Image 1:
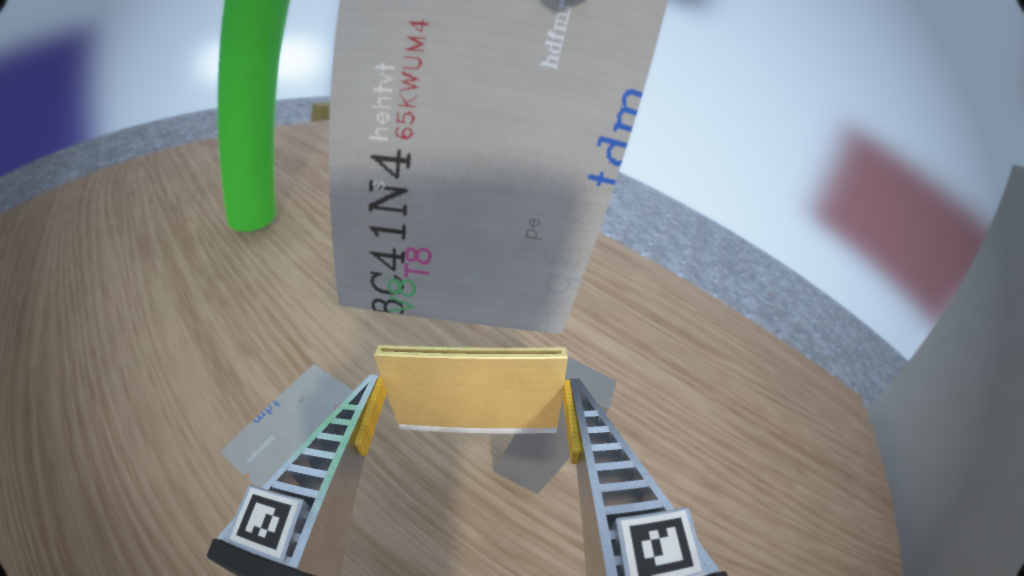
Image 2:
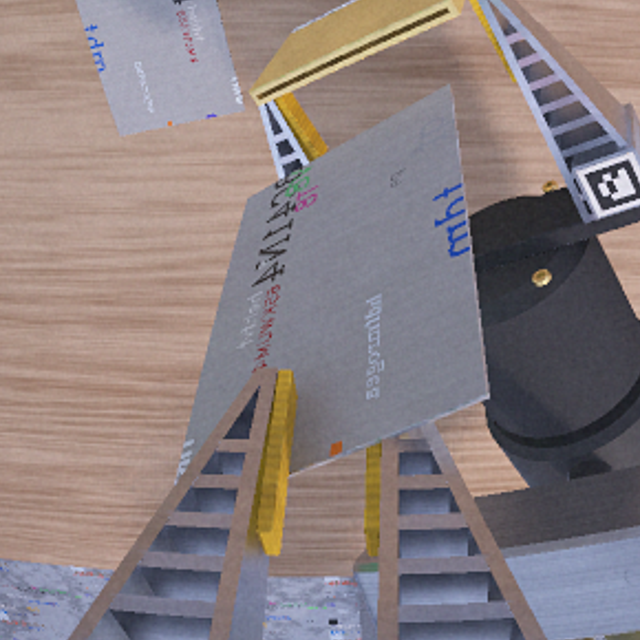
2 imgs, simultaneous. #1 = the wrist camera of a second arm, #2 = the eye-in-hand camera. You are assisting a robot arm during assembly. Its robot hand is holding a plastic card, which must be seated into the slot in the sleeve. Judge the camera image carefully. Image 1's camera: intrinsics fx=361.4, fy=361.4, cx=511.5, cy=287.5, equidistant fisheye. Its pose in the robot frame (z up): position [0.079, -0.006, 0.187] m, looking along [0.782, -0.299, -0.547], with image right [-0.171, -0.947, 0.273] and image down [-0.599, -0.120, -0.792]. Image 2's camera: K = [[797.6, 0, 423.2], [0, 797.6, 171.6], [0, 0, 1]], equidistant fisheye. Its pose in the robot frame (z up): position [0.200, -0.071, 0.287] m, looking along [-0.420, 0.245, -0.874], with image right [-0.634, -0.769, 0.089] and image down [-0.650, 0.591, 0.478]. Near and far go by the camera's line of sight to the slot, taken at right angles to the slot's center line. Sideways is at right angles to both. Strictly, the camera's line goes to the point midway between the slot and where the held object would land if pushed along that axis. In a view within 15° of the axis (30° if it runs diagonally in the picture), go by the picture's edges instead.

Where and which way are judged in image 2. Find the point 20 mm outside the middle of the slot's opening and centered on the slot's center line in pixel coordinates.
(323, 97)
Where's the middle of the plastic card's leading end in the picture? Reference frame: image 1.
(449, 320)
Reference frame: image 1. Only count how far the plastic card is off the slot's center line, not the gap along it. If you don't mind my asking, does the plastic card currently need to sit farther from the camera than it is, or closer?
farther
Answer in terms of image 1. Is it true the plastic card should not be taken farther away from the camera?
No
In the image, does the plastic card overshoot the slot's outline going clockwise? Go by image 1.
No.
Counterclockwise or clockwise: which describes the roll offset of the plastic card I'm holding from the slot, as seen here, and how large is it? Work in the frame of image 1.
Counterclockwise, 2.6°.
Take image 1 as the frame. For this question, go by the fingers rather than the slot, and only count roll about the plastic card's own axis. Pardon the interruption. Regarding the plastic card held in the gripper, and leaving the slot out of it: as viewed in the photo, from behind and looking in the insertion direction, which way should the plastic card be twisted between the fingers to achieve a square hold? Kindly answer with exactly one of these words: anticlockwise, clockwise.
clockwise
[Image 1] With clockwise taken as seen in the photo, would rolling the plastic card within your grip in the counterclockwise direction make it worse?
Yes
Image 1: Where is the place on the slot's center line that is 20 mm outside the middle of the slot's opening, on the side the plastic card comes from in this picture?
(462, 295)
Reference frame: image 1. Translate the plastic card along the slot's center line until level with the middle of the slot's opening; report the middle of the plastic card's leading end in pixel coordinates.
(458, 381)
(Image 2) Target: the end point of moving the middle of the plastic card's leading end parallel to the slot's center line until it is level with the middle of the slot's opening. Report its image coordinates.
(366, 97)
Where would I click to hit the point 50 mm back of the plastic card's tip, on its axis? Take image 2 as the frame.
(327, 294)
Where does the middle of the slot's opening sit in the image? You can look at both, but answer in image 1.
(468, 352)
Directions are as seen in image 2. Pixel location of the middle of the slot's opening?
(346, 55)
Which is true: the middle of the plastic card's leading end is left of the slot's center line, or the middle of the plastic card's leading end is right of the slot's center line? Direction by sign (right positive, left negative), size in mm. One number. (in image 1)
-3.9
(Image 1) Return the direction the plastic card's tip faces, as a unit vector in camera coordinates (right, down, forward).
[-0.19, 0.80, 0.57]
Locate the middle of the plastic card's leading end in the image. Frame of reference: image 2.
(344, 144)
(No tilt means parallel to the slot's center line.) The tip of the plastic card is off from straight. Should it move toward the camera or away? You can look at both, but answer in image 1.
toward
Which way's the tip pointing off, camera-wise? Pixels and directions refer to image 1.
Away from the camera.
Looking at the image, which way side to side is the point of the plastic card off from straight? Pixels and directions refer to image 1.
Left
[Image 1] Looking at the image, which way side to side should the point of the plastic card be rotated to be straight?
Right
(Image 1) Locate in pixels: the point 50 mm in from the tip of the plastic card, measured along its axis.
(482, 95)
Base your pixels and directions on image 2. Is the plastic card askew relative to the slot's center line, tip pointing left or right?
left
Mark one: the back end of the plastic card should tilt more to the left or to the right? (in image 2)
left
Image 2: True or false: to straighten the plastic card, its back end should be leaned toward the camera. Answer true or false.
false
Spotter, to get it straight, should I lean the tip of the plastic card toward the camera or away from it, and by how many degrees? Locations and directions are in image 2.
Toward the camera, 7.5°
